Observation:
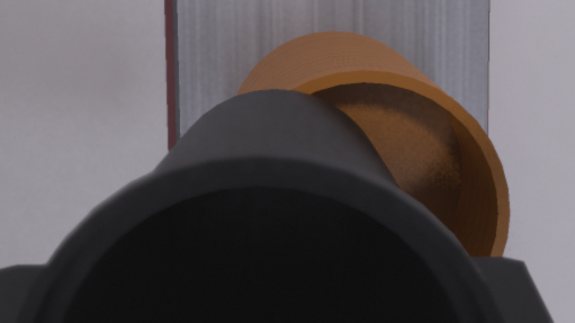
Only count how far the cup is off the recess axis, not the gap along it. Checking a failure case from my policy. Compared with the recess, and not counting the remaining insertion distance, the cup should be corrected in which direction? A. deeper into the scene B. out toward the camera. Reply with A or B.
A

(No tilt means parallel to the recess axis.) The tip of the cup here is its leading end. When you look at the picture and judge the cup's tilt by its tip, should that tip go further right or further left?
The tip should go further left.

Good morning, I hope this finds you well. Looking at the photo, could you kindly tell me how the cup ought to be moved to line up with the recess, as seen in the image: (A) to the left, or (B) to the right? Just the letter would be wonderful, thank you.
B
